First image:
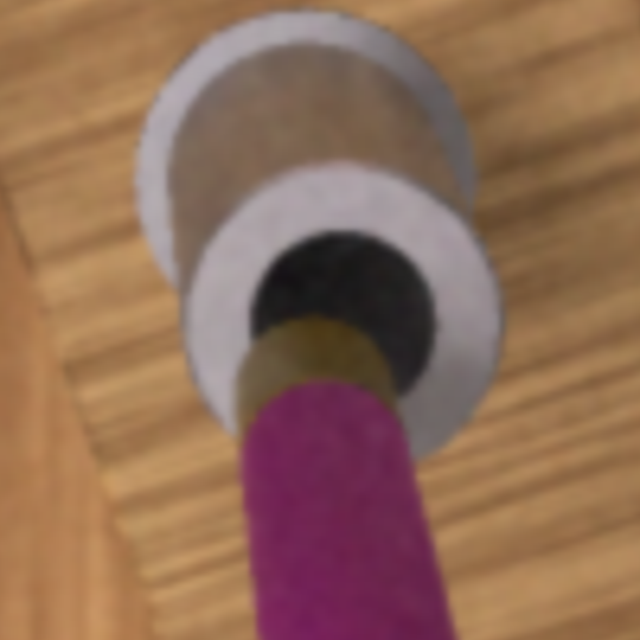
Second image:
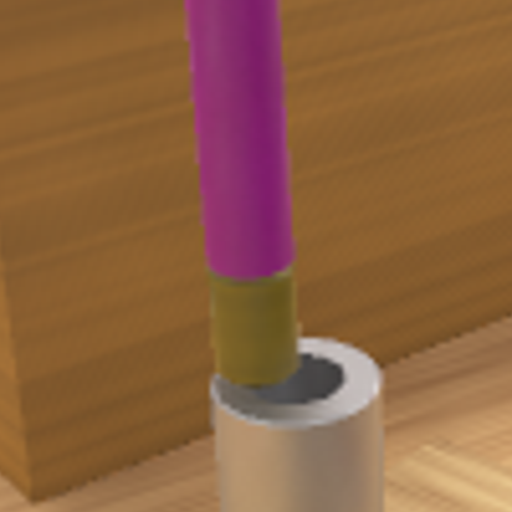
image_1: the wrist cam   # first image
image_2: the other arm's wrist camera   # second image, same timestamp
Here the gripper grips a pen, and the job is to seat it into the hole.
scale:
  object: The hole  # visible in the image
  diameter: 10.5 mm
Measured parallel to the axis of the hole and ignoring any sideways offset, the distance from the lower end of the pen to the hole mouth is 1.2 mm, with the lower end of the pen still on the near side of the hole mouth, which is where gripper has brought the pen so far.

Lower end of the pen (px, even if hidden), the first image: (312, 393)
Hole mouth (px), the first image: (343, 324)
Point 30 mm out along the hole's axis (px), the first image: (383, 481)
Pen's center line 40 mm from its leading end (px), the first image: (356, 636)
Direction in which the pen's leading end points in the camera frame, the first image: [0.03, -0.02, 1.00]
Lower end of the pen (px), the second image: (258, 371)
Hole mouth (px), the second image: (296, 378)
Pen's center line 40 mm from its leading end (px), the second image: (233, 20)
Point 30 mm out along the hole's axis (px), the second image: (284, 124)
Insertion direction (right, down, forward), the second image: [-0.06, 0.88, 0.47]
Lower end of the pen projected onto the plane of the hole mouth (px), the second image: (259, 380)
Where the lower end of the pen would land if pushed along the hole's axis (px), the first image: (311, 387)
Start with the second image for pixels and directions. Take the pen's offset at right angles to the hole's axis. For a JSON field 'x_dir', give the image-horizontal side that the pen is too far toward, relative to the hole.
left
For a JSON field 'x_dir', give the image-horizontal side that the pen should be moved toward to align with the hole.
right
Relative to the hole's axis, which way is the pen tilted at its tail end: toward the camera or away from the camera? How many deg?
0°
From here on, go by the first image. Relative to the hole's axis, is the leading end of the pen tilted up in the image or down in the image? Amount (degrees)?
0°
